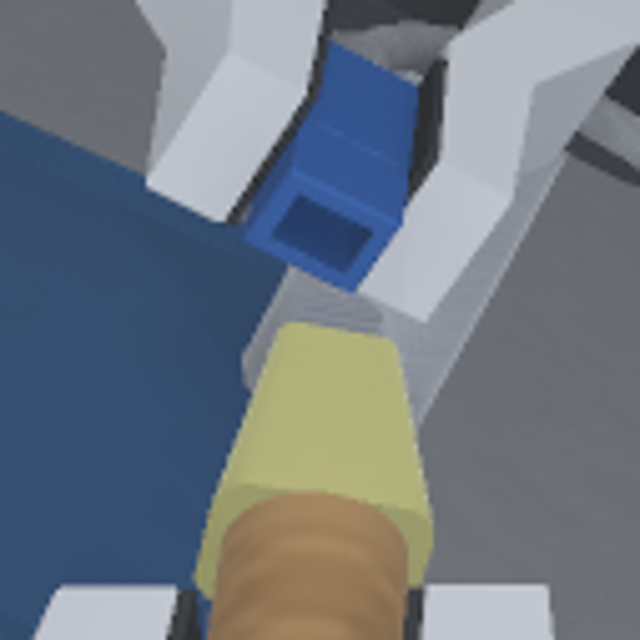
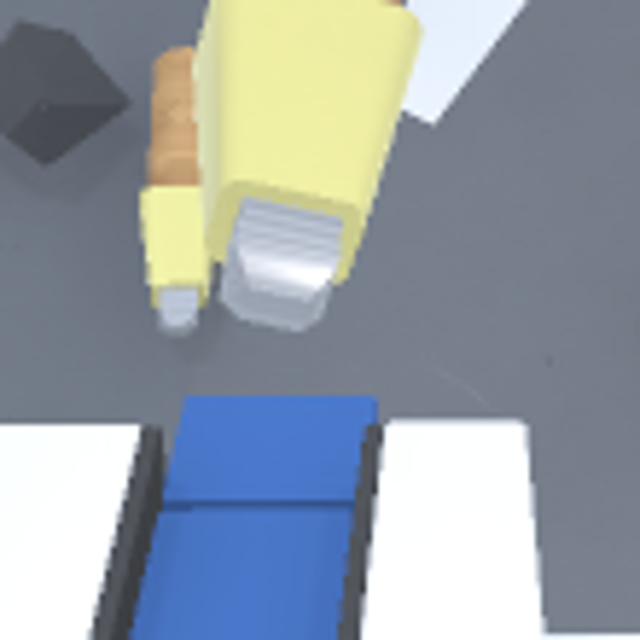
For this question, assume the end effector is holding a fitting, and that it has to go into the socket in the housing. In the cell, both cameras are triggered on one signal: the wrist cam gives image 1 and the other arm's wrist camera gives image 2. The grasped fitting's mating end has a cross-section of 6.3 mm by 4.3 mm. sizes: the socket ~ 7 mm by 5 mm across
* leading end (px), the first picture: [337, 306]
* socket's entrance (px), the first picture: [322, 235]
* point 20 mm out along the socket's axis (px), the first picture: [295, 386]
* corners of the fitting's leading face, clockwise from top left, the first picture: [317, 289], [364, 297], [358, 323], [311, 315]
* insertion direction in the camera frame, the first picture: [-0.05, -0.48, 0.88]
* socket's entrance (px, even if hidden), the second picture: [286, 449]
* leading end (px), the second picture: [275, 309]
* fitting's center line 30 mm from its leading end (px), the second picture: [310, 31]
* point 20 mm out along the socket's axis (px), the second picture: [323, 226]
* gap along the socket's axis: 10 mm
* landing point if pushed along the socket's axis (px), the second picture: [252, 431]
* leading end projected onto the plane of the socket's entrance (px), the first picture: [349, 232]
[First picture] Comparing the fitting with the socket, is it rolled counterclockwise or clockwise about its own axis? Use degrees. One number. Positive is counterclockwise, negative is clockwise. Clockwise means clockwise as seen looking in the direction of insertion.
+17.2
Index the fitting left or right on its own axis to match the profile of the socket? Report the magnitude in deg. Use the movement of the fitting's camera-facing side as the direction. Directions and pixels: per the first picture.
right, 17.2°
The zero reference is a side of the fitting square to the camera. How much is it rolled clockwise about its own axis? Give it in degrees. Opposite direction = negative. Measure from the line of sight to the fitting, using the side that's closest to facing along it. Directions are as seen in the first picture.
+7.4
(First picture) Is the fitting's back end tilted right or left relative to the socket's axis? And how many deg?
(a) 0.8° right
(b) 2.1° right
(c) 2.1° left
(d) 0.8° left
b
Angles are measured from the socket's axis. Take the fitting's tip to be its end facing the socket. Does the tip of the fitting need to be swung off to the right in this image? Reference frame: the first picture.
Yes.
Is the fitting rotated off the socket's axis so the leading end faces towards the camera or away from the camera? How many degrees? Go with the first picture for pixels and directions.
towards, 0.8°
